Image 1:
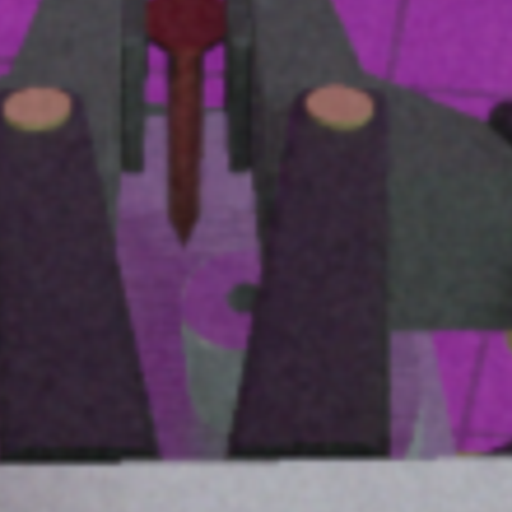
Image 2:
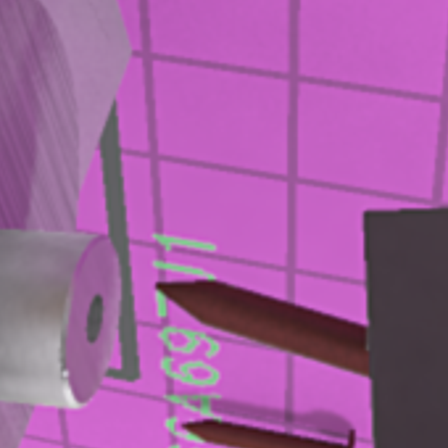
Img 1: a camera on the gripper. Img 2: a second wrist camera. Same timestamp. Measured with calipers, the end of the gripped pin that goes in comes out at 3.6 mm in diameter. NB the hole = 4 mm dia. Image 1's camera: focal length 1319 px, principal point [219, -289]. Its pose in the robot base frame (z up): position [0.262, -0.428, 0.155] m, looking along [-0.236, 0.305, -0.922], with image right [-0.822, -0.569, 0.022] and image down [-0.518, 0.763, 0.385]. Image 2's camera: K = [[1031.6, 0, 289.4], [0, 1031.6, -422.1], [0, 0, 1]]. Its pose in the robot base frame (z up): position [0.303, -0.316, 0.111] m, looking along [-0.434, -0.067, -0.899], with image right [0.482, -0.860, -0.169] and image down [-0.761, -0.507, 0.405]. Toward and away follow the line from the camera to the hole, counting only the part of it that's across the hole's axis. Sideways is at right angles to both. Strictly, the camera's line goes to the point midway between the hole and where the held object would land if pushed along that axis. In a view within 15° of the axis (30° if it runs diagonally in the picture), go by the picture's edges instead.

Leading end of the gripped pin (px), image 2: [155, 285]
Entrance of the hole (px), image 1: [245, 297]
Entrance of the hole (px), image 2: [95, 318]
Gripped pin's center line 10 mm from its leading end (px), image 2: [257, 317]

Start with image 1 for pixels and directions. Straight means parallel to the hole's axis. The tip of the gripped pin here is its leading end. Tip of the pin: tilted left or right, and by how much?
Left by 5°
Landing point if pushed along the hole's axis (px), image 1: [190, 302]
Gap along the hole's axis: 7 mm

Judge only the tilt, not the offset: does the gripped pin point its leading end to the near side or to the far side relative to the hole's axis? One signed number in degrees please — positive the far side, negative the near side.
9
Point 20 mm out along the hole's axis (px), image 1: [232, 141]
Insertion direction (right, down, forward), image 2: [-0.97, 0.08, 0.22]

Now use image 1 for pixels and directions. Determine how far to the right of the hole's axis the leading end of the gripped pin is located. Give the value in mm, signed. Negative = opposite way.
-6

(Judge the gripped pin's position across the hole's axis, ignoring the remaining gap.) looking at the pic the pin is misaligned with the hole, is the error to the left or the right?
to the left
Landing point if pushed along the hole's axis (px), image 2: [80, 280]
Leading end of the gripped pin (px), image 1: [183, 246]
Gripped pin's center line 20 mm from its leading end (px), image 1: [185, 106]

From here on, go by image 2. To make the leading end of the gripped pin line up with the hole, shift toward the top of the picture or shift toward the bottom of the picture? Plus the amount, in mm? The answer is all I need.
3 mm down

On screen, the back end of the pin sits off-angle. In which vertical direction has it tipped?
Down
